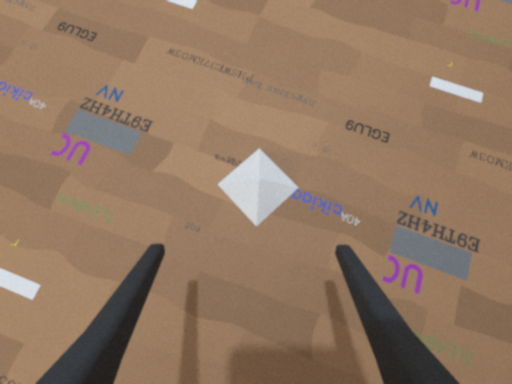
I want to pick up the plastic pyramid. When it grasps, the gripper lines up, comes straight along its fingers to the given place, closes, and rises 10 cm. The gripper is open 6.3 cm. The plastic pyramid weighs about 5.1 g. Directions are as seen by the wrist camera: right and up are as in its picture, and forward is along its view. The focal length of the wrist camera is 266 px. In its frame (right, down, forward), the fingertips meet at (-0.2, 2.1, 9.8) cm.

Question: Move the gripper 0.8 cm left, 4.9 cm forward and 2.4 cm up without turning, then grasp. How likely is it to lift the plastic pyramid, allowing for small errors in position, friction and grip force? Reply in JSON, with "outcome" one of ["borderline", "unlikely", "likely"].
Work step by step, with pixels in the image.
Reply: Open fingertips: (179, 186) and (294, 187)
Their height above the table: 0.8 cm
Way in: clear.
The fingers overlap it by 0.4 cm from their tips.
They meet a corner or a slope.
That's too steep for friction to hold.
Answer: {"outcome": "unlikely"}

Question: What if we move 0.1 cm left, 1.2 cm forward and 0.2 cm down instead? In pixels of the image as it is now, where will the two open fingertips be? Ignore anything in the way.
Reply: (172, 248) and (324, 249)

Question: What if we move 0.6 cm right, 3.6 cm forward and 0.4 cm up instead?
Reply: (201, 224) and (326, 225)

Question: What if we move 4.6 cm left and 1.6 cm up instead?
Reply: (40, 204) and (212, 205)

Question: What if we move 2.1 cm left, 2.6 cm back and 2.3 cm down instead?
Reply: (53, 354) and (288, 353)

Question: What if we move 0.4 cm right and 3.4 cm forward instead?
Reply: (197, 234) and (323, 234)

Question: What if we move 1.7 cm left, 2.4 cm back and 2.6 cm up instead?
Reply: (74, 175) and (302, 177)

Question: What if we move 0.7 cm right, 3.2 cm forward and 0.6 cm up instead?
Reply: (200, 222) and (330, 223)
